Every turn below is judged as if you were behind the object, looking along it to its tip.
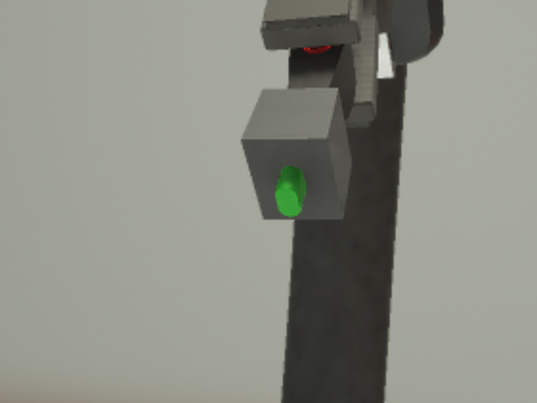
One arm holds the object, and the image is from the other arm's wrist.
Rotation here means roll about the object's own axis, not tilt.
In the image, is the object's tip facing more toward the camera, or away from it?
Toward

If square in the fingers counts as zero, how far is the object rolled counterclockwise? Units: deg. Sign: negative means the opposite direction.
1
